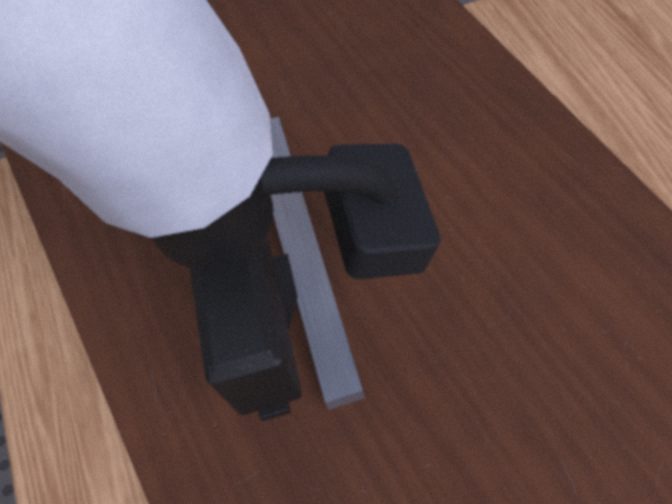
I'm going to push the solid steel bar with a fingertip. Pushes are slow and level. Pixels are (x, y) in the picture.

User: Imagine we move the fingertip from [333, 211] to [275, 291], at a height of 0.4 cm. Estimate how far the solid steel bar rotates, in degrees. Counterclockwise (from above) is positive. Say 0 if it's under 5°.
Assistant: 0
